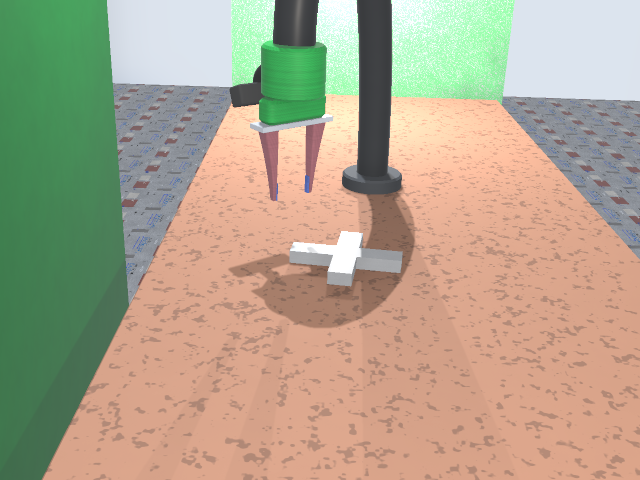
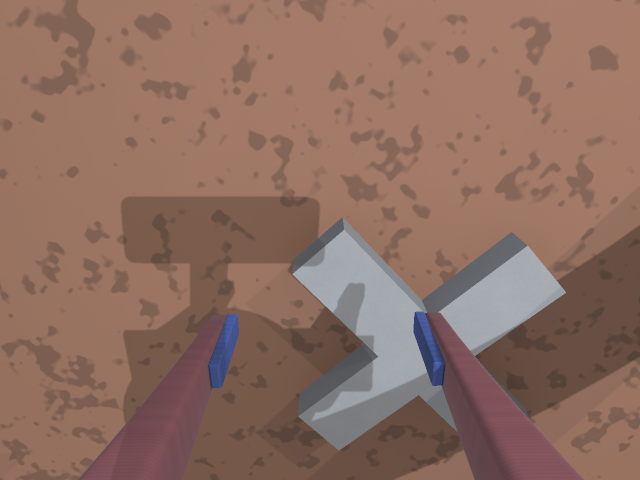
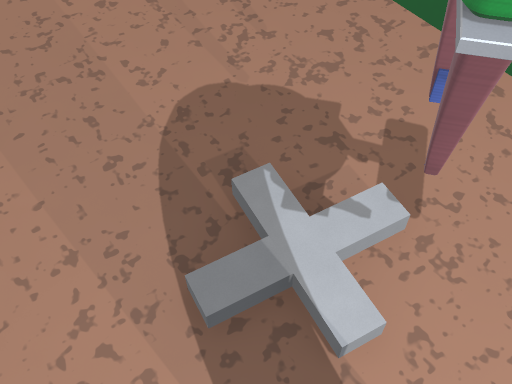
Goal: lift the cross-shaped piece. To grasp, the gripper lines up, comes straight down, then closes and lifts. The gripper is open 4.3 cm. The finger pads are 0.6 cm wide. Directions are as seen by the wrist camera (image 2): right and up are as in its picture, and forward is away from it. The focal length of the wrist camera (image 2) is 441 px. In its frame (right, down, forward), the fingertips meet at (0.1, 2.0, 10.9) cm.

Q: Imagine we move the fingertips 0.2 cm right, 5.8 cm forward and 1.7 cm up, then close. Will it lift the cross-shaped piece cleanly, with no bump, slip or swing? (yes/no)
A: no
